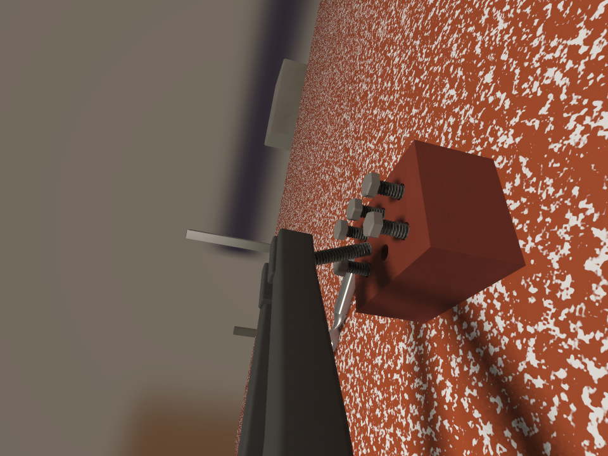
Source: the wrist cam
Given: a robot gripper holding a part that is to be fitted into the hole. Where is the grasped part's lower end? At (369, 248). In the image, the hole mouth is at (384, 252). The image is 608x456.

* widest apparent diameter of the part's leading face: 14 px
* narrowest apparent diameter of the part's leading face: 6 px
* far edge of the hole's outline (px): (381, 251)
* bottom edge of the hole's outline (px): (383, 260)
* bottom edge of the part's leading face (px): (369, 255)
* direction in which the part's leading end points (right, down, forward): [0.95, -0.15, 0.28]
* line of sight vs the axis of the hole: 66°
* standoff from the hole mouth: 8 mm
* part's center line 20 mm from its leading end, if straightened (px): (323, 239)
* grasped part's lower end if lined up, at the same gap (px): (367, 249)
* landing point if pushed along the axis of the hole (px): (385, 251)

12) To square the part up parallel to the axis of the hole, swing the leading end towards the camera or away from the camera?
towards

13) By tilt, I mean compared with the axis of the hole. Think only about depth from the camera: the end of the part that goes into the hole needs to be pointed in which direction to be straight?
Toward the camera

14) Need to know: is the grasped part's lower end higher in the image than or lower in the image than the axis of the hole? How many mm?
0 mm
